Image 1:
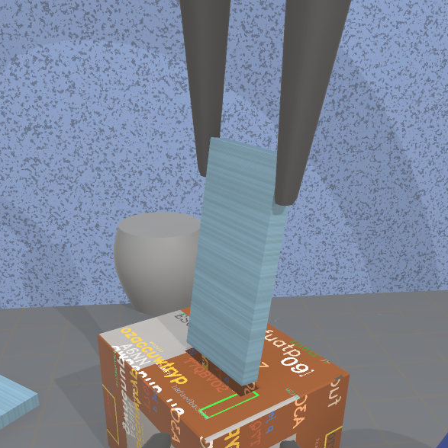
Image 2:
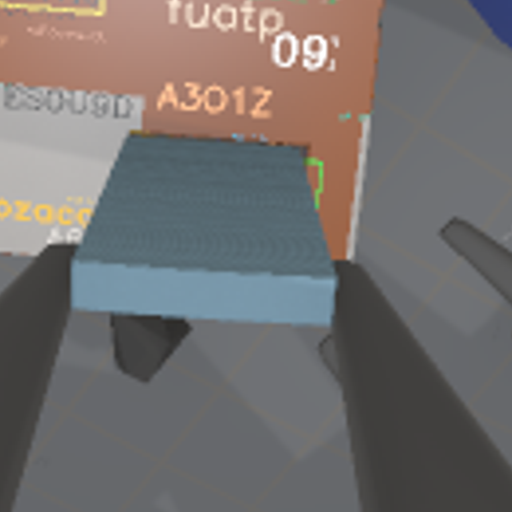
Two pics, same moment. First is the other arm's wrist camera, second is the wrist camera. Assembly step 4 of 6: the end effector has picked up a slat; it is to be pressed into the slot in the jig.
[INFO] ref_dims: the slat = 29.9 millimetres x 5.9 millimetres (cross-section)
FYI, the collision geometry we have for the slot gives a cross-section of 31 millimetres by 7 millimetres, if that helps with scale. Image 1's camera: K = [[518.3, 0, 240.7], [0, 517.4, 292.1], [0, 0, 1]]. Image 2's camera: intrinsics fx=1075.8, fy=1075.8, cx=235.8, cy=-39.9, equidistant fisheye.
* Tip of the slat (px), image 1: [219, 361]
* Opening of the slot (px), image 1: [219, 367]
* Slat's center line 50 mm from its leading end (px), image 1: [242, 206]
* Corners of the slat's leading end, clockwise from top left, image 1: [186, 342], [200, 339], [256, 381], [241, 386]
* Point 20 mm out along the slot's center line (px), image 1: [220, 311]
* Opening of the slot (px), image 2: [217, 158]
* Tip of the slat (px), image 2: [211, 158]
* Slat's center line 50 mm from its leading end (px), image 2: [205, 249]
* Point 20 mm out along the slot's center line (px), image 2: [212, 204]
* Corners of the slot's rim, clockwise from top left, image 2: [129, 132], [307, 146], [303, 183], [127, 169]
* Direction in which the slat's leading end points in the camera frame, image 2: [-0.01, -0.05, 1.00]
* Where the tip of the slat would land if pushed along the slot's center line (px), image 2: [212, 154]
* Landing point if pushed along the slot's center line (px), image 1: [219, 365]

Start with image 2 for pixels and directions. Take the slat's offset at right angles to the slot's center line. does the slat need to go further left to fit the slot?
no

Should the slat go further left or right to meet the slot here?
right

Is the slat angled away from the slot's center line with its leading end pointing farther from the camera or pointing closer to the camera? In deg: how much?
Farther, 7.5°

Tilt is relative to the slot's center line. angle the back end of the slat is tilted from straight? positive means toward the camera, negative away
+7.5°

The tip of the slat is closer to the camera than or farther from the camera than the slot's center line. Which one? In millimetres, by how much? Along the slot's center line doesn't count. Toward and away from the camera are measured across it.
Closer, 0.6 mm

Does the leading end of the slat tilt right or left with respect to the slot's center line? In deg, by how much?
Left, 0.7°

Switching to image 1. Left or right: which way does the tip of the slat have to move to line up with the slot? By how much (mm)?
Right, 0.1 mm
